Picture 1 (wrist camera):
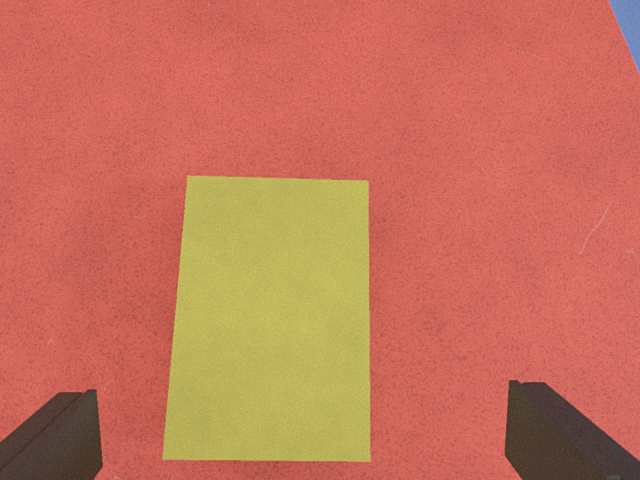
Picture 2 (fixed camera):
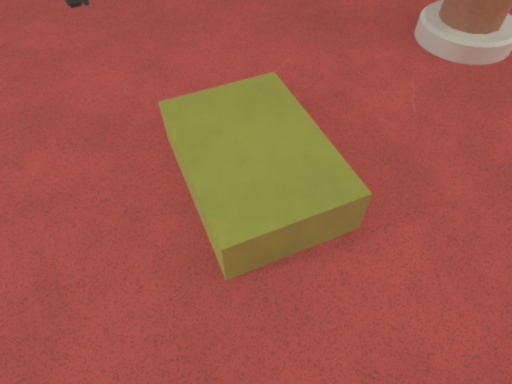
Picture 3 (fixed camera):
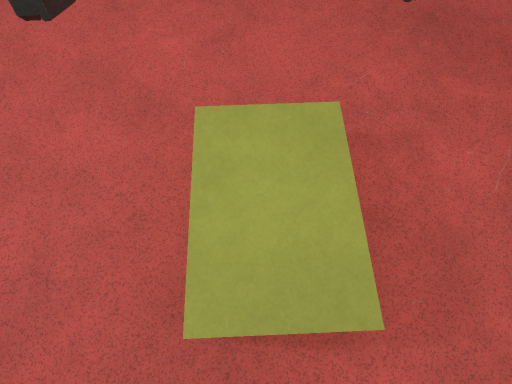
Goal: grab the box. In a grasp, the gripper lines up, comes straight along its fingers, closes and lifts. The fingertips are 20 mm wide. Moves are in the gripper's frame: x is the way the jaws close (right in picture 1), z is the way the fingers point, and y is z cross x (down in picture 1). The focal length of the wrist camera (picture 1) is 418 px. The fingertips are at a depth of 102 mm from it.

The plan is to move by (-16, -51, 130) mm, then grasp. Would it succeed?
Yes

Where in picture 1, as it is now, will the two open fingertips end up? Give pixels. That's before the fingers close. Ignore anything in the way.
(181, 196) and (367, 195)

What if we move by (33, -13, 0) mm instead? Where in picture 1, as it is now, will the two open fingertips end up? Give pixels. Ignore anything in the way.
(236, 372) and (639, 364)

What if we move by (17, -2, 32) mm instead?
(203, 361) and (511, 355)
